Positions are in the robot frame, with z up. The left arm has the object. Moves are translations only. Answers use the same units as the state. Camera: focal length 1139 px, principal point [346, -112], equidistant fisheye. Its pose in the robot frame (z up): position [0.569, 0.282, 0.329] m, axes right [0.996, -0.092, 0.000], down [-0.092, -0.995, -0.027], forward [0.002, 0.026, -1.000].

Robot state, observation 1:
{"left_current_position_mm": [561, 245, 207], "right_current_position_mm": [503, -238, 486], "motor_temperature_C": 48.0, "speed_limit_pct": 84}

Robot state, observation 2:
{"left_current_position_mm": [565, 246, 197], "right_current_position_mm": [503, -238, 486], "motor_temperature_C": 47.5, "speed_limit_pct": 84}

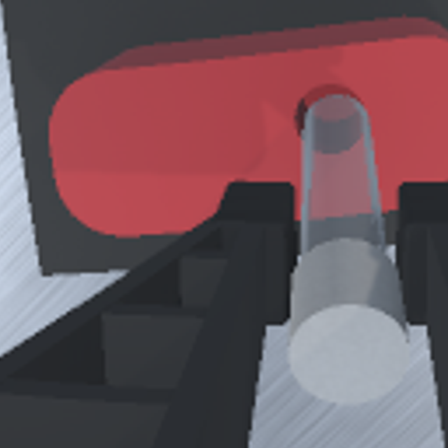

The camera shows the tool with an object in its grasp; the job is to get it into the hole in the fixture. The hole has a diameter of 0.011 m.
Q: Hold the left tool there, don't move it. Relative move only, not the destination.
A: [0, 0, 0]
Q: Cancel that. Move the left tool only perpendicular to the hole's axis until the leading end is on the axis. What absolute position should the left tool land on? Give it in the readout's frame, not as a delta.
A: [564, 246, 197]
